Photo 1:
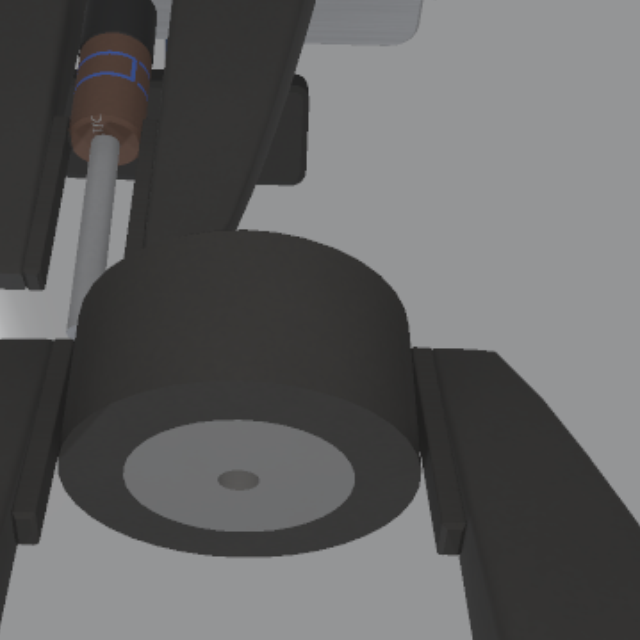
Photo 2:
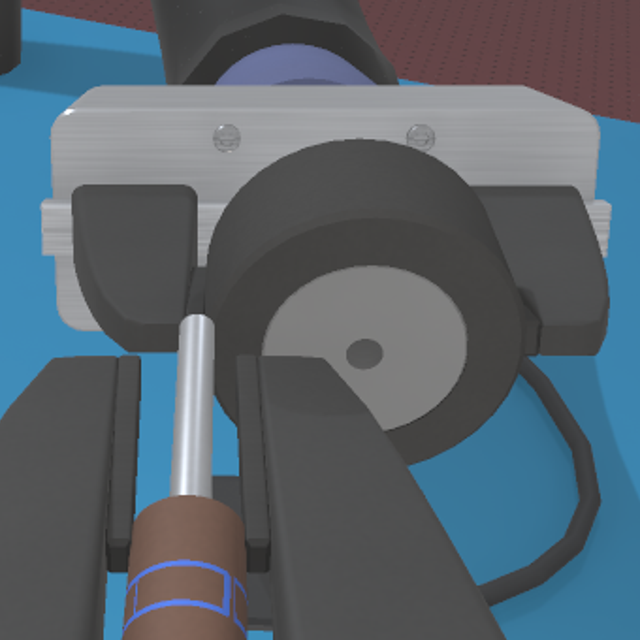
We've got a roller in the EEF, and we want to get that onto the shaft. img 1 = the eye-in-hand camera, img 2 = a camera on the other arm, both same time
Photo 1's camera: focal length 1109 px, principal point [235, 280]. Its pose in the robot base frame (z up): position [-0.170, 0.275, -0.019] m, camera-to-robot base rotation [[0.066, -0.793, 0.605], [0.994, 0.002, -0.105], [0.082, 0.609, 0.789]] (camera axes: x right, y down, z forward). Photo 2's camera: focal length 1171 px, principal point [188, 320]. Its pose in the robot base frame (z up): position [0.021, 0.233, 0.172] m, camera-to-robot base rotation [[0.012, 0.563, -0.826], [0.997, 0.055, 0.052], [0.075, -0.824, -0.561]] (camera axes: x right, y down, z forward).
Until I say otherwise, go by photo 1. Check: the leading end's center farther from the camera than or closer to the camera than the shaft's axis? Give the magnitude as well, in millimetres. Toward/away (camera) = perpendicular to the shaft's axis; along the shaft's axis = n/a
Closer, 8 mm
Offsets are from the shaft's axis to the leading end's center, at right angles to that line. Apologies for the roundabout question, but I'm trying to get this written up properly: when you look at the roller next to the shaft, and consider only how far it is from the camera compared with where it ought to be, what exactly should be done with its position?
Move it farther from the camera
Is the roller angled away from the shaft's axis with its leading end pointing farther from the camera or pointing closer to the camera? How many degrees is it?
Farther, 3°
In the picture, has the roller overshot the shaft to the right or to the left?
It has overshot to the right.
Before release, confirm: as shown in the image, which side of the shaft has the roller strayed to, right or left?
Right
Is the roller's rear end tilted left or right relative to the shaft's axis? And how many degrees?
Left, 1°
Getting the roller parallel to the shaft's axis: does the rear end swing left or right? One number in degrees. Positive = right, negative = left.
+1
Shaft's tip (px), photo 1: [82, 333]
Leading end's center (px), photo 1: [243, 333]
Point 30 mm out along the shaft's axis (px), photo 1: [54, 562]
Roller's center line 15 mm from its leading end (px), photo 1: [239, 442]
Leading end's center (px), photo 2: [364, 354]
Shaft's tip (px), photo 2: [197, 328]
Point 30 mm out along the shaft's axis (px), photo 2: [202, 197]
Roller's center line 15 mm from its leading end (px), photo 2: [353, 290]
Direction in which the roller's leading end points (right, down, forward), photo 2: [-0.03, 0.55, -0.84]
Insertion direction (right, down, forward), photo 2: [-0.03, 0.60, -0.80]
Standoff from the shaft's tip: 3 mm
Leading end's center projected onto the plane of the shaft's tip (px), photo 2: [367, 371]
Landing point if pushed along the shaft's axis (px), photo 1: [243, 309]
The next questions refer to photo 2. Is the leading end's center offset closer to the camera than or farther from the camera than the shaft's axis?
Farther
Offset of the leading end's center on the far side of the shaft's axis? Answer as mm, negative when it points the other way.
+8
